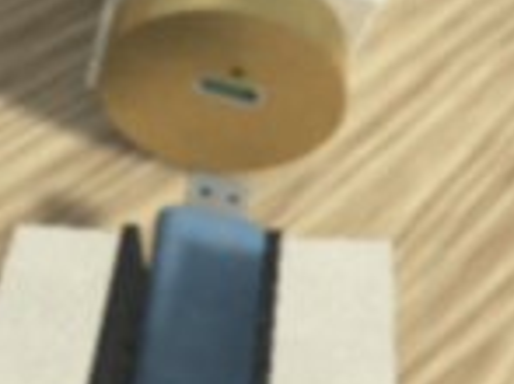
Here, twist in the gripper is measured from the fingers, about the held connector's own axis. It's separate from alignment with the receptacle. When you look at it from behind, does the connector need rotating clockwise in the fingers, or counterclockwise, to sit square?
counterclockwise

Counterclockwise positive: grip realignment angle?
+20°
